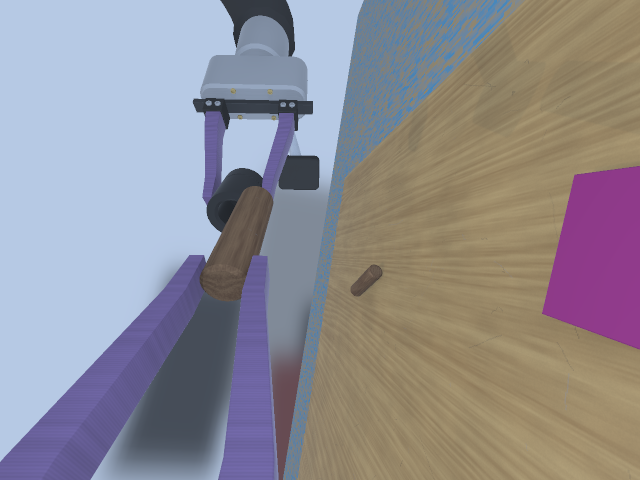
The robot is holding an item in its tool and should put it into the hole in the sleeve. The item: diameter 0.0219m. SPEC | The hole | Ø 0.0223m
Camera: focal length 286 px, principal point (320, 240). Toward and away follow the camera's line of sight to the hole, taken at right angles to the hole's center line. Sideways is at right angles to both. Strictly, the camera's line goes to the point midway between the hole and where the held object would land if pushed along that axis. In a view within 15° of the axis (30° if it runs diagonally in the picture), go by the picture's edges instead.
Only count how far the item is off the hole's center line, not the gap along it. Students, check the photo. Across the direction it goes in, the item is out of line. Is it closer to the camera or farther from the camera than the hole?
Closer
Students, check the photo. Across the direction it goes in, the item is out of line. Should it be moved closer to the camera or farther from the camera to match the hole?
Farther
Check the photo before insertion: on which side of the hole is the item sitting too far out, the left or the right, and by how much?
The right, 11.1 mm
